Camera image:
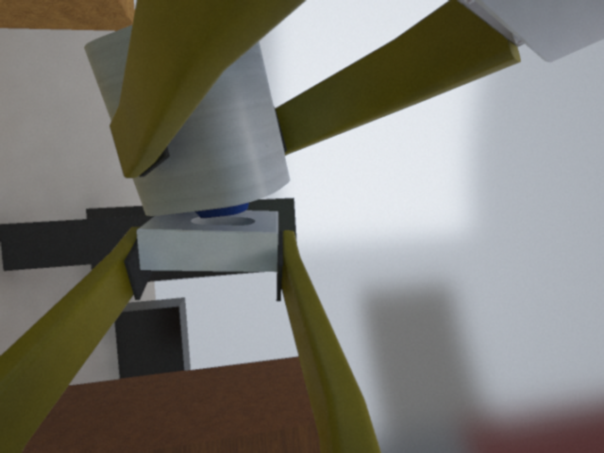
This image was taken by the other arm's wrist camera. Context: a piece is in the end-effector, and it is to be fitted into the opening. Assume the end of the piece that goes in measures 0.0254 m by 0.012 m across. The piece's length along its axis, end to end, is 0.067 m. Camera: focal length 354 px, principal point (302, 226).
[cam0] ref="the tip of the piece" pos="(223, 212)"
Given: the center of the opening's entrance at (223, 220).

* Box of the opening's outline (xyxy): [191, 216, 255, 225]
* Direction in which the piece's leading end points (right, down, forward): [0.21, 0.93, 0.31]
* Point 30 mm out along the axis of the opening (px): (222, 145)
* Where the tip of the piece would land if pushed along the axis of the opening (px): (223, 219)
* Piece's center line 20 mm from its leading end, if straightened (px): (222, 163)

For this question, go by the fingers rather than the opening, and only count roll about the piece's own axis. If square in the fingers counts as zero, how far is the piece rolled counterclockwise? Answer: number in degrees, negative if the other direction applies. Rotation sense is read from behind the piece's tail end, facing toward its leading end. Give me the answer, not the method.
22

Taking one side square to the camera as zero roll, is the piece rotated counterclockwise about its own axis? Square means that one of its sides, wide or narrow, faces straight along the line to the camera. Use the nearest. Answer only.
No

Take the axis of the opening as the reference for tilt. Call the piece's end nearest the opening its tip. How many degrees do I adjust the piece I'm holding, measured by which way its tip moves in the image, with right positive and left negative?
-15°

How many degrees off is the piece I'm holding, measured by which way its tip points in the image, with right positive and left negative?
15°

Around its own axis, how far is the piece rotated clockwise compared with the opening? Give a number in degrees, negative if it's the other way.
22

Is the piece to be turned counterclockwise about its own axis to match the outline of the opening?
Yes

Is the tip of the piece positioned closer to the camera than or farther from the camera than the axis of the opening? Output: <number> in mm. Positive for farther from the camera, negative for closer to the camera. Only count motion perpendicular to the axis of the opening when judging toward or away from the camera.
2.2
